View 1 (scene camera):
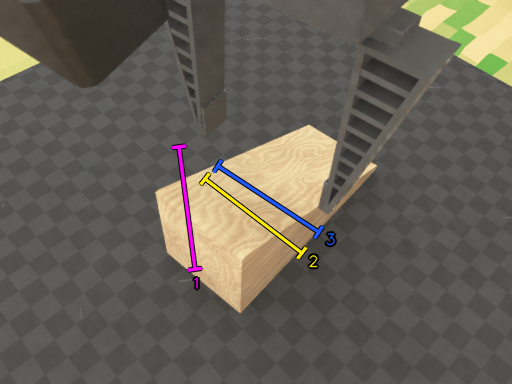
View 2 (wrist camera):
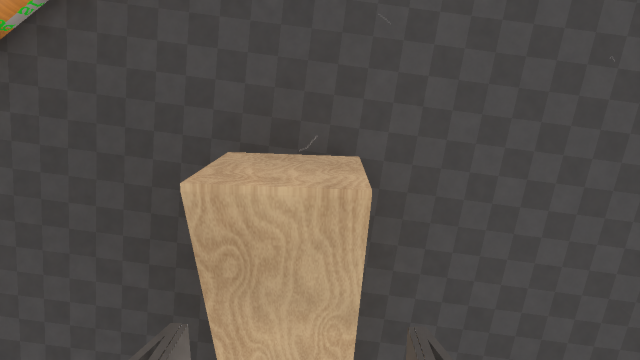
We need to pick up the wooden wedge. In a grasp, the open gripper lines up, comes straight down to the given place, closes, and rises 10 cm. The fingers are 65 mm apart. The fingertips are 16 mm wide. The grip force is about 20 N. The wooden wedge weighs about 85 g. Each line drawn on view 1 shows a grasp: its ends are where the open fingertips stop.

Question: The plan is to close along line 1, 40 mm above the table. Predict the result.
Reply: It slips out of the fingers as they lift.
